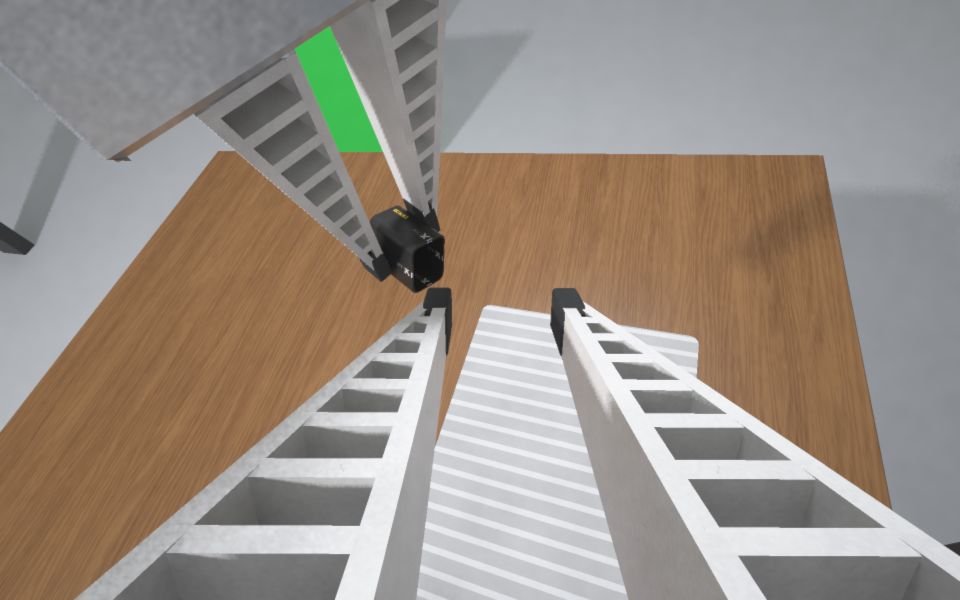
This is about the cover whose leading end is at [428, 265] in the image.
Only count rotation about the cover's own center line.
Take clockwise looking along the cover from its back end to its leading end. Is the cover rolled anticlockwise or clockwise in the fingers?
Anticlockwise
